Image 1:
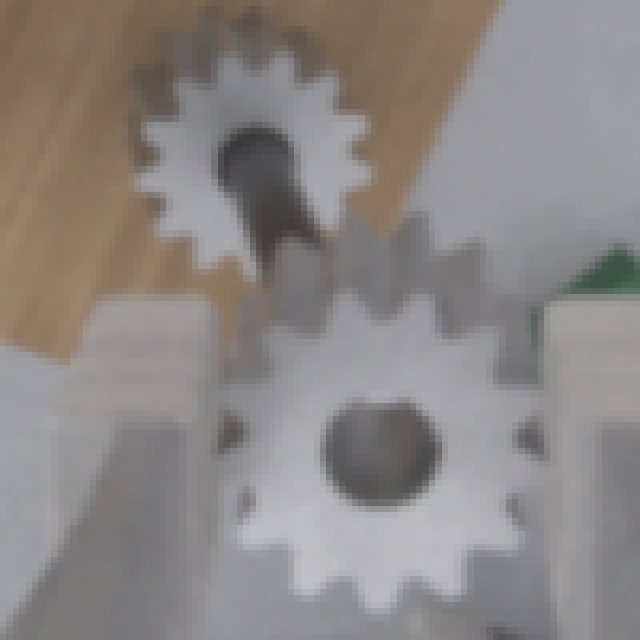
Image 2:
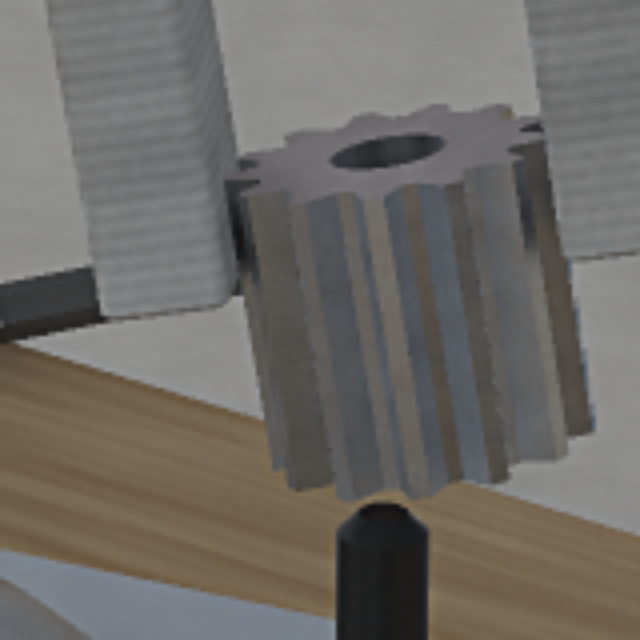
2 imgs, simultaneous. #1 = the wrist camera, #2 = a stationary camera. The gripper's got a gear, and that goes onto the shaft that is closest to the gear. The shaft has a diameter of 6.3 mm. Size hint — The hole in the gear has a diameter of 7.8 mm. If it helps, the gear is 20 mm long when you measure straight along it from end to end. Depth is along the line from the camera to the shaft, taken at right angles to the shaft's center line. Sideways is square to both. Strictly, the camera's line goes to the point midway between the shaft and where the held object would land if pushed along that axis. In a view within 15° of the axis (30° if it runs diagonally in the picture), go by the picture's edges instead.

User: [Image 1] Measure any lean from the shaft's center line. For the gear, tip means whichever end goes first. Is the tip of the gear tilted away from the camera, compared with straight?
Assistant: Yes
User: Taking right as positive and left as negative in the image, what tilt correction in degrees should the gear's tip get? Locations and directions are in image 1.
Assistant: -7.8°
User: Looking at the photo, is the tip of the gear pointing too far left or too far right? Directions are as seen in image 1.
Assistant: It's pointing too far right.
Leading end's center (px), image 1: (381, 352)
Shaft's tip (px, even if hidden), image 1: (325, 340)
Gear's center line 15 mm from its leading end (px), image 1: (381, 423)
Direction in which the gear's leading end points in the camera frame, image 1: [0.00, -0.15, 0.99]
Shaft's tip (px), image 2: (383, 512)
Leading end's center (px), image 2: (434, 442)
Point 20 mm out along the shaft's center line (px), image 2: (385, 232)
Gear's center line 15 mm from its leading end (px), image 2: (400, 230)
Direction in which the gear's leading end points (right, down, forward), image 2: [0.16, 0.94, 0.29]
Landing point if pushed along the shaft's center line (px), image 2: (433, 509)
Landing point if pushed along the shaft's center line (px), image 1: (370, 328)
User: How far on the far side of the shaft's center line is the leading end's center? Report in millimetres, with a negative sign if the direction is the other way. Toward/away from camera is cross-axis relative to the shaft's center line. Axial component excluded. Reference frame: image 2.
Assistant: 0.6
